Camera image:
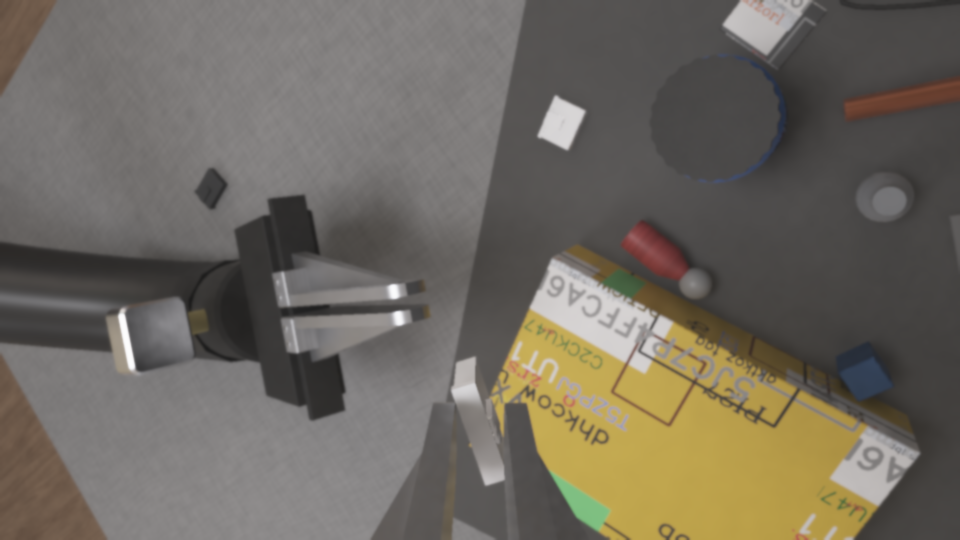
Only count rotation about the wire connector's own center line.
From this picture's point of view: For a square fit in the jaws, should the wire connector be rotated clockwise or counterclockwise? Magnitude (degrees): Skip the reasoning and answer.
clockwise, 18°

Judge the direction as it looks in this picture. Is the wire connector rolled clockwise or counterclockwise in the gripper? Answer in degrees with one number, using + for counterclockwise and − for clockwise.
18

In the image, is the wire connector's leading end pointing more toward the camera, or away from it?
away
